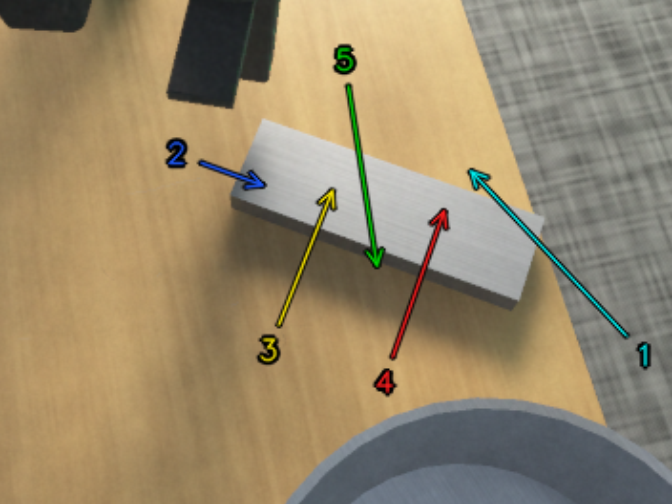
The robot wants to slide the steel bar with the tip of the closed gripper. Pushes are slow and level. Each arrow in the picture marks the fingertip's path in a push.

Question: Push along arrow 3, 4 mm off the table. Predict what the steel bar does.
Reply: It slides, and turns clockwise by about 25° (seen from above).
